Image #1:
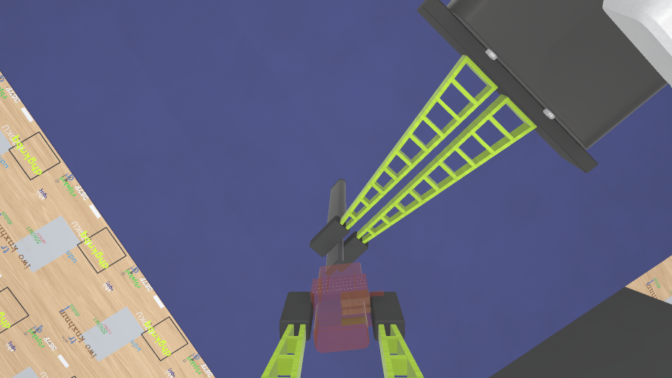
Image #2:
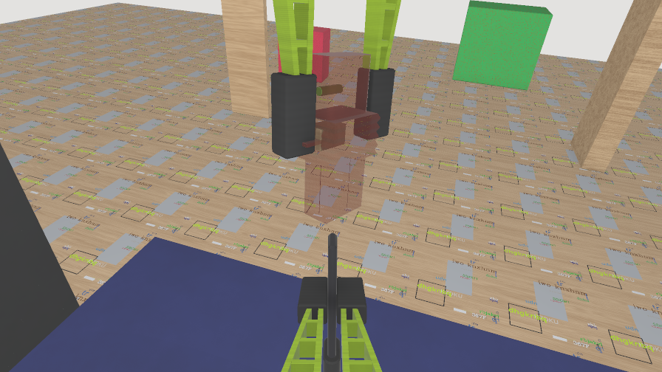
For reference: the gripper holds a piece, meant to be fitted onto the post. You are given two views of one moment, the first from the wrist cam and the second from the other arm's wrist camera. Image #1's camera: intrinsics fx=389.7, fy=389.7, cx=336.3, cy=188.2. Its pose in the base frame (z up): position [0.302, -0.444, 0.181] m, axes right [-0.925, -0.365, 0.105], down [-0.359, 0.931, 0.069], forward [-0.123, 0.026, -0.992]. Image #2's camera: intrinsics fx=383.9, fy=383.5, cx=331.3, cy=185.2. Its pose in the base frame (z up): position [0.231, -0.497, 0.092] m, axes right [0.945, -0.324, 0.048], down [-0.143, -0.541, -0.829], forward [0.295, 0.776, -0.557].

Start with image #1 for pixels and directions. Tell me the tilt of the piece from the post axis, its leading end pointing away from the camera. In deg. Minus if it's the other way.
4
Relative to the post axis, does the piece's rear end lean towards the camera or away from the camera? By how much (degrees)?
Towards, 4°
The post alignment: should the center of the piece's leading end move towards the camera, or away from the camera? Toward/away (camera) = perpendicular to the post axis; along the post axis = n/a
Away
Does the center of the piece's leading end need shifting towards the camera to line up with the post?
No
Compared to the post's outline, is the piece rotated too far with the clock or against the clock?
with
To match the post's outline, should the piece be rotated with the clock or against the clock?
against
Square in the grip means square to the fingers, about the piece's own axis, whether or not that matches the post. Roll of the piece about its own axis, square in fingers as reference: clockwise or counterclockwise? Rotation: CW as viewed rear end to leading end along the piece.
Counterclockwise
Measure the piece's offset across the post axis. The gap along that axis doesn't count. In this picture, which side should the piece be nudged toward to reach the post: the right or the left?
It should be nudged toward the left.
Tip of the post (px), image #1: [334, 268]
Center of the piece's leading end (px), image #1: [341, 274]
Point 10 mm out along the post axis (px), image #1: [333, 278]
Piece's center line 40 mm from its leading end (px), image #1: [341, 325]
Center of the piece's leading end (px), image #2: [333, 209]
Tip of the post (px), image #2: [332, 239]
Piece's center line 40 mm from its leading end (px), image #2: [340, 81]
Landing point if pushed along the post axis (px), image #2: [333, 246]
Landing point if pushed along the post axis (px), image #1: [341, 260]
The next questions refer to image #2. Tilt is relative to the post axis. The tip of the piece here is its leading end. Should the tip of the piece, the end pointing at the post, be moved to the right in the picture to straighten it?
Yes
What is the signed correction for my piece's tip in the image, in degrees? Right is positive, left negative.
2°
